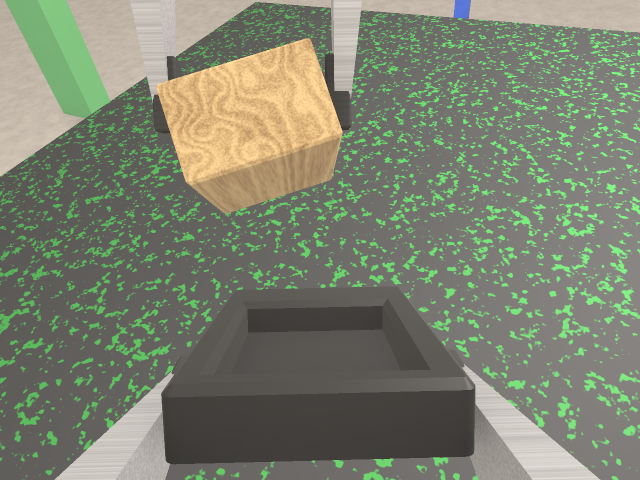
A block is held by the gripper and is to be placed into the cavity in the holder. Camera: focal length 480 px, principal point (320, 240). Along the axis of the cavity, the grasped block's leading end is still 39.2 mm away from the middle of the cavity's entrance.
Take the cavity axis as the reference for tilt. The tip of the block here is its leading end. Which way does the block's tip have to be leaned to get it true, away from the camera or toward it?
Away
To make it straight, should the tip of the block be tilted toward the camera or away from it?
The tip should be tilted 13° away from the camera.
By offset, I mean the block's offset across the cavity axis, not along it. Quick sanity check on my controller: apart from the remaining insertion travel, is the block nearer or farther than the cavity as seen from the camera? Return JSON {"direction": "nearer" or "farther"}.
{"direction": "farther"}
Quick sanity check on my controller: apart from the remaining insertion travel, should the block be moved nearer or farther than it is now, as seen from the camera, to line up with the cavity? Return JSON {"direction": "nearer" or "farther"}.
{"direction": "nearer"}
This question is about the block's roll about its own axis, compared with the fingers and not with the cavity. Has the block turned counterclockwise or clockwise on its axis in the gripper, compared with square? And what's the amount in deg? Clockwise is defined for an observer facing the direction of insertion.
1 deg counterclockwise
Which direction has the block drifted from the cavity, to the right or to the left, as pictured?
It has drifted to the left.
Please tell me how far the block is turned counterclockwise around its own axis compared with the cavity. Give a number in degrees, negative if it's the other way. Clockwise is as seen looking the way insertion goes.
3
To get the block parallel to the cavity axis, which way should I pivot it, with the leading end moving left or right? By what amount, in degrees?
17 deg left
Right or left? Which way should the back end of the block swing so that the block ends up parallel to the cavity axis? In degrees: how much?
17 deg right
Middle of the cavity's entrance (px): (314, 328)
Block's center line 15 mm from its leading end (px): (258, 135)
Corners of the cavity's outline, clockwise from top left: (247, 303), (382, 300), (419, 366), (210, 371)
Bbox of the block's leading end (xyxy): [191, 137, 340, 213]
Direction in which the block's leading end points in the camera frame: [0.32, 0.95, -0.07]
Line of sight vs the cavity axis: 72 deg
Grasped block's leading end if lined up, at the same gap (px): (311, 181)
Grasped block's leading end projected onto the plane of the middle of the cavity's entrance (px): (277, 310)
